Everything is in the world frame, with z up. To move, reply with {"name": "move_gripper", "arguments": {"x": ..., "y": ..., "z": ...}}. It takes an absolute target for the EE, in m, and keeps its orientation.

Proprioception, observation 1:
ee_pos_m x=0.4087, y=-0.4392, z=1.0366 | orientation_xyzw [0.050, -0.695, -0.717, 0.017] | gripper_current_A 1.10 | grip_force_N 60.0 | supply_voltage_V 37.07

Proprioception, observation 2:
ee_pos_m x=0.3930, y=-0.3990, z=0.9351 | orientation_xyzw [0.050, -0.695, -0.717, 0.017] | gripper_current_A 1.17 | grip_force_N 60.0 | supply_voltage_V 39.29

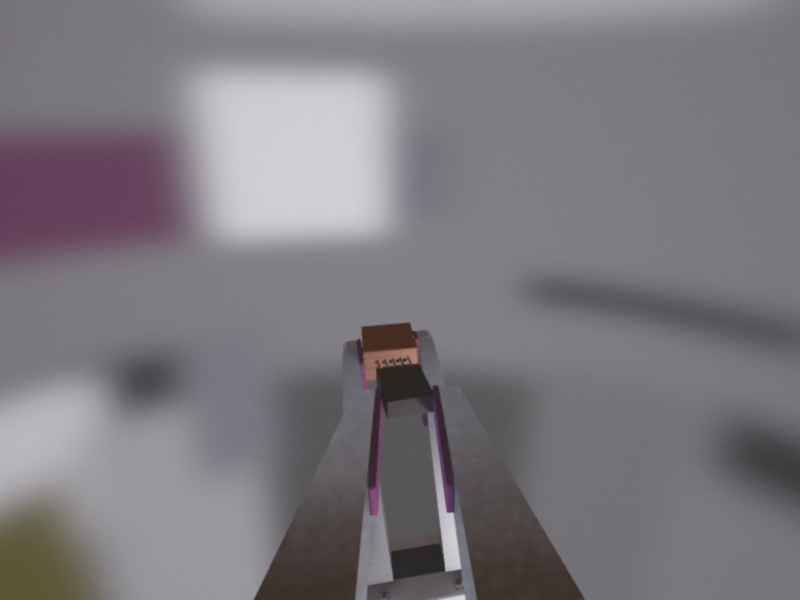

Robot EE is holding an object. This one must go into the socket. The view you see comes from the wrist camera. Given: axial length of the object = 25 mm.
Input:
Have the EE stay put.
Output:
{"name": "move_gripper", "arguments": {"x": 0.3930, "y": -0.3990, "z": 0.9351}}

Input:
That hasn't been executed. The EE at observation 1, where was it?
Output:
x=0.4087, y=-0.4392, z=1.0366
